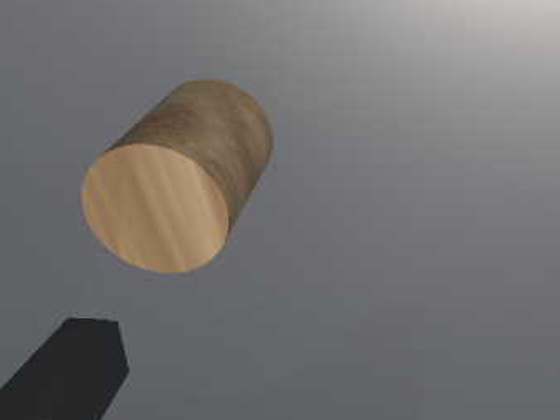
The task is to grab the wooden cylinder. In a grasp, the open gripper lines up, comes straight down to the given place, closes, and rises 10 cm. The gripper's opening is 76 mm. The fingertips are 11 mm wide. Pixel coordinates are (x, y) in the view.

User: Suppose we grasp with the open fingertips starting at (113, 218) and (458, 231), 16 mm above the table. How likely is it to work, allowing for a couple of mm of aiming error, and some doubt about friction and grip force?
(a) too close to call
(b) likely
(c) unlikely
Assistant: c
